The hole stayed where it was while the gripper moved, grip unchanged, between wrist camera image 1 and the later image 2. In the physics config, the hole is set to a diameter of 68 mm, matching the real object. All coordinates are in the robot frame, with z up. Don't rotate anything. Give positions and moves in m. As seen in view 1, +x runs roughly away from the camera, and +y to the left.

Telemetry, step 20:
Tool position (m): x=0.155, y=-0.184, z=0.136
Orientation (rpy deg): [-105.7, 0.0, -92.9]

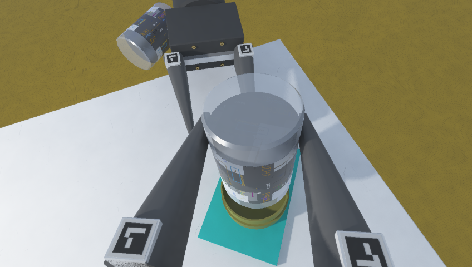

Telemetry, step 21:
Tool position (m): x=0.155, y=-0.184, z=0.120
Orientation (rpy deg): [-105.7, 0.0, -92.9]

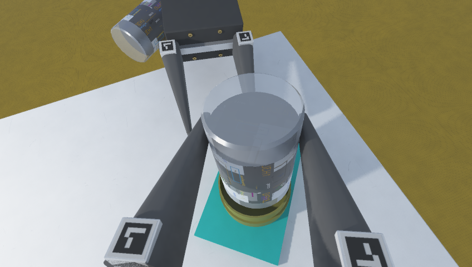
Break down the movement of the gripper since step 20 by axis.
x=0.000, y=0.000, z=-0.016
